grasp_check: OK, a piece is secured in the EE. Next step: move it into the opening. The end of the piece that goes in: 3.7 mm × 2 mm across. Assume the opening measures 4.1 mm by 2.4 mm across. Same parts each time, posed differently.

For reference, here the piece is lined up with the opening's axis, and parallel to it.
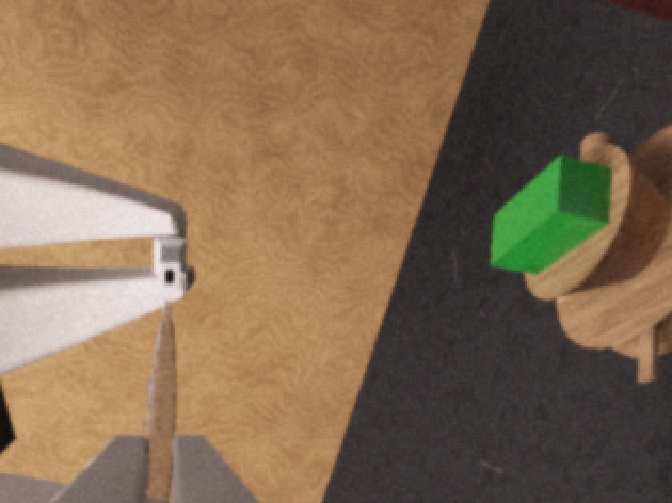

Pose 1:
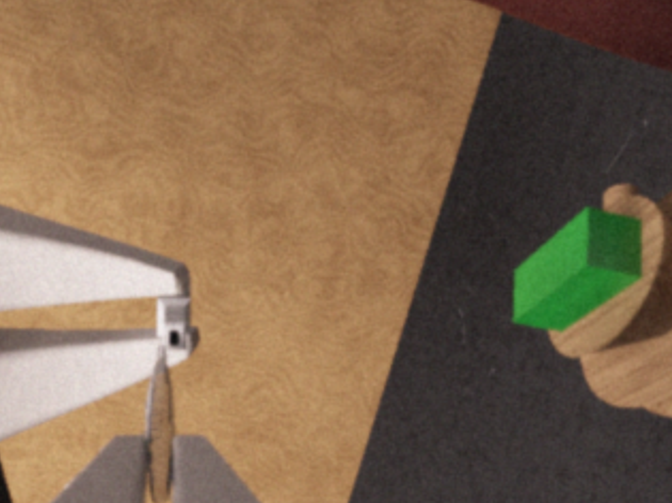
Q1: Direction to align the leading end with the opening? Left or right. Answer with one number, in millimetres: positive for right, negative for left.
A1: 3
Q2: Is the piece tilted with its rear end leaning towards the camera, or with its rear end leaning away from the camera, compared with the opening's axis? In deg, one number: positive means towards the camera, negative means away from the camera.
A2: 6.7
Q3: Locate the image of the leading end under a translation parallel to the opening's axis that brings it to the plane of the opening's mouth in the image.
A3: [162, 348]

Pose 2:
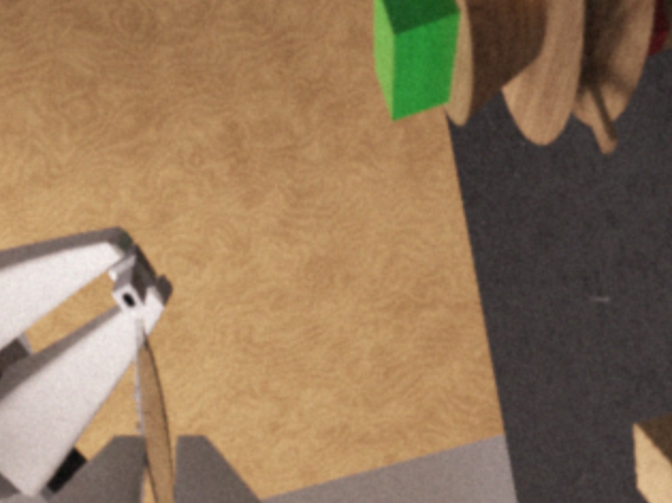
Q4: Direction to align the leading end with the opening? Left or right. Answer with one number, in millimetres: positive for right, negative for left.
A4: -3
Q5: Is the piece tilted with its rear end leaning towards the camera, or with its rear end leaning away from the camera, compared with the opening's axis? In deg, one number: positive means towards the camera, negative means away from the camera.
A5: 4.9
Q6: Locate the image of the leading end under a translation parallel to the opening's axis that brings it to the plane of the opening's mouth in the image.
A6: [141, 304]

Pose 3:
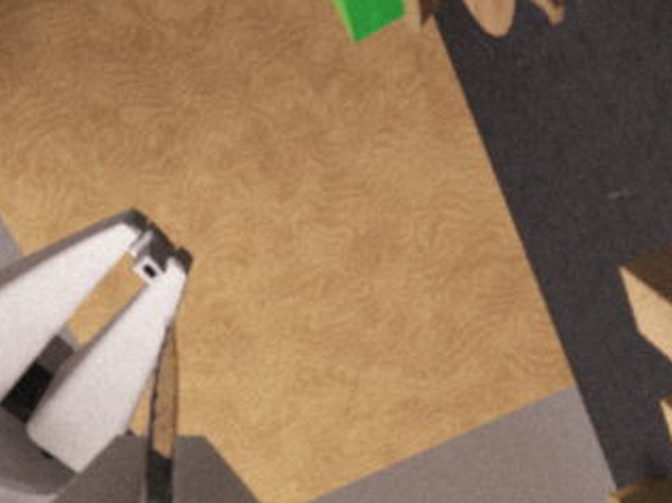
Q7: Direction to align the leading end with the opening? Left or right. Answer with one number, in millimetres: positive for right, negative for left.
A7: -6
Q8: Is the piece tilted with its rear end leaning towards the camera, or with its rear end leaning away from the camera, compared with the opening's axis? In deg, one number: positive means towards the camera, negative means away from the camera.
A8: 2.2
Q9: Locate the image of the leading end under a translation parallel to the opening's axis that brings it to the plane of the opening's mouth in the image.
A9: [173, 281]
